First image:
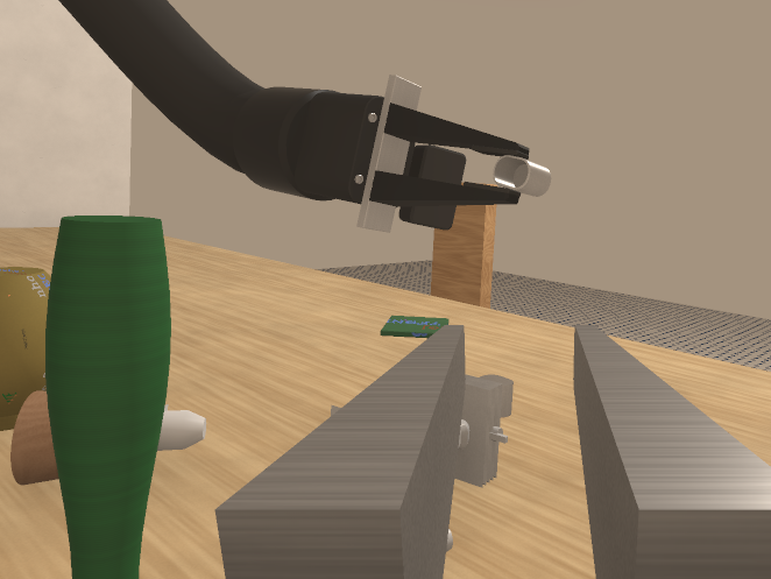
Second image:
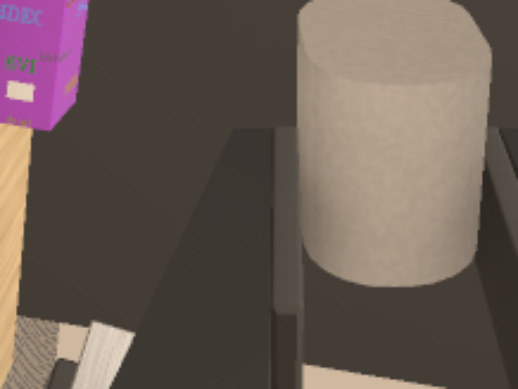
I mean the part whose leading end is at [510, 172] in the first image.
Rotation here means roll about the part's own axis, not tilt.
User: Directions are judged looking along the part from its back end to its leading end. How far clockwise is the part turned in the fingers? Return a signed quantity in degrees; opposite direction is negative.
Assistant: -4
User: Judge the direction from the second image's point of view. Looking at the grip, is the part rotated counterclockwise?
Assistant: yes
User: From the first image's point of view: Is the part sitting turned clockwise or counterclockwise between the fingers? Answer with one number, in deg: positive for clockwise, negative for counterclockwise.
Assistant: 4
